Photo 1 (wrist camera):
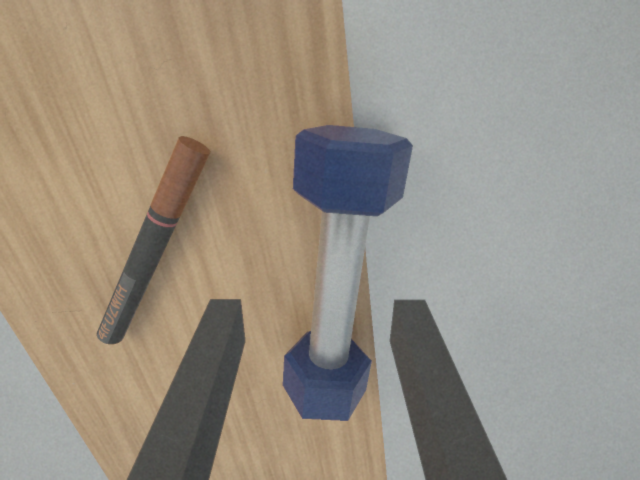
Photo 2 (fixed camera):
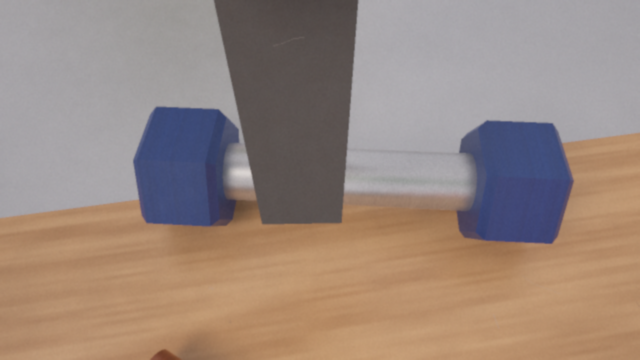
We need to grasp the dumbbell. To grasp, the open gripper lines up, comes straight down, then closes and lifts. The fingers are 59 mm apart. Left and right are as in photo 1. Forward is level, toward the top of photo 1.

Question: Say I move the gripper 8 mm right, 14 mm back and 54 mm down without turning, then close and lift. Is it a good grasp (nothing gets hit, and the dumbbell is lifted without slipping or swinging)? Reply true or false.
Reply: true

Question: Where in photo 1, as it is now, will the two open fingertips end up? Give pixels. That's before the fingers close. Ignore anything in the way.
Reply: [279, 278] and [386, 278]

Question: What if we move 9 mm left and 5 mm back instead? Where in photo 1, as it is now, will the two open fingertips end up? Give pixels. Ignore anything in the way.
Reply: [223, 328] and [368, 328]

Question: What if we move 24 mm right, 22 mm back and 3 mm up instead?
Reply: [305, 365] and [445, 365]

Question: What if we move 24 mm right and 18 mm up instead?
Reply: [302, 351] and [467, 351]
